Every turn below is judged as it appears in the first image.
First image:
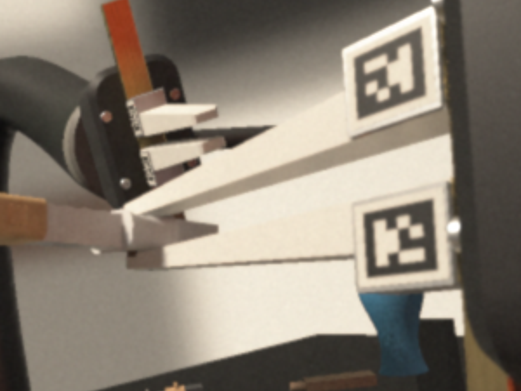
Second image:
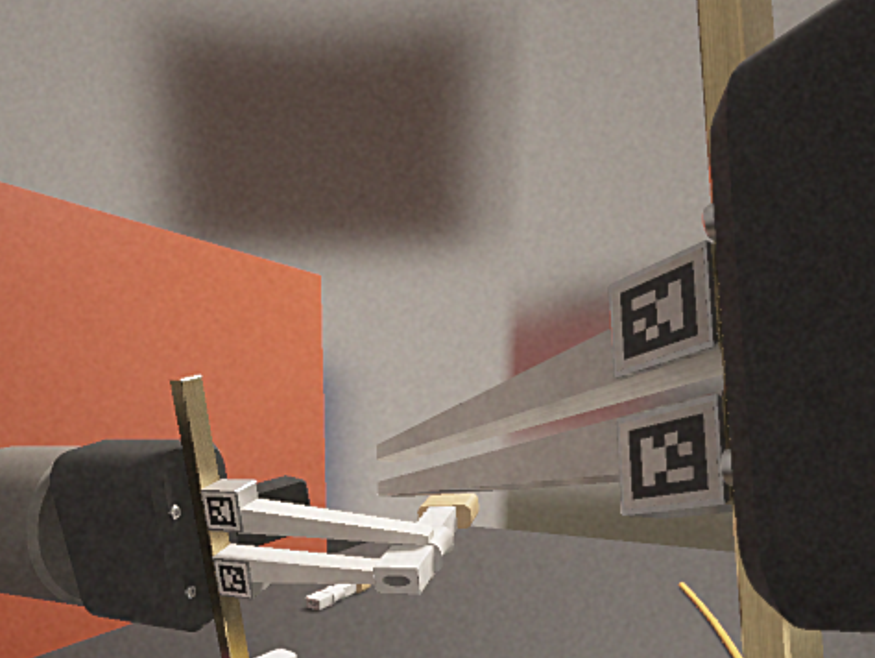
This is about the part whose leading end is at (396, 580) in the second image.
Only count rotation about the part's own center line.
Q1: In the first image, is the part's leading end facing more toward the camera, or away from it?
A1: away
